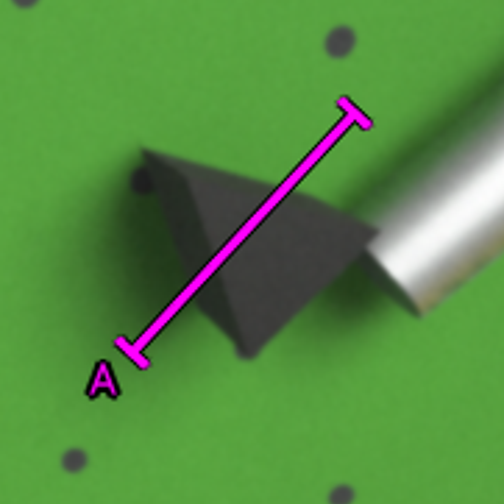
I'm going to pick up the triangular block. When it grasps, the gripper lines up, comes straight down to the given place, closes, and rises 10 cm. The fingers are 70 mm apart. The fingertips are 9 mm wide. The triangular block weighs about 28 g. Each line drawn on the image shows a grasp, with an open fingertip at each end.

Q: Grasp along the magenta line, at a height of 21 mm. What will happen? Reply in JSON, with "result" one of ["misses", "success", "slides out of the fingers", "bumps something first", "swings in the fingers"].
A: {"result": "success"}
